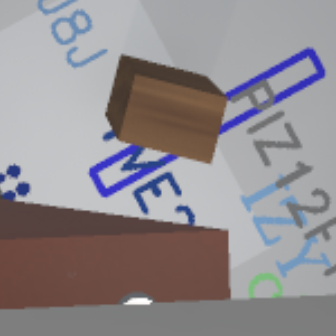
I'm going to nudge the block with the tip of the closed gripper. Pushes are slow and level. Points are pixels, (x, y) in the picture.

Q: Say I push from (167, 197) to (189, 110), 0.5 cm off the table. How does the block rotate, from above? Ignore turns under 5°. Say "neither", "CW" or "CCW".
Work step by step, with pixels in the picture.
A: In the picture, it goes mostly up.
The center of mass is at (164, 106). Projected to the push's height, it's at (158, 99).
The push's line passes right of the center of mass.
Pushing up, right of the center of mass, turns it counterclockwise.
Answer: CCW
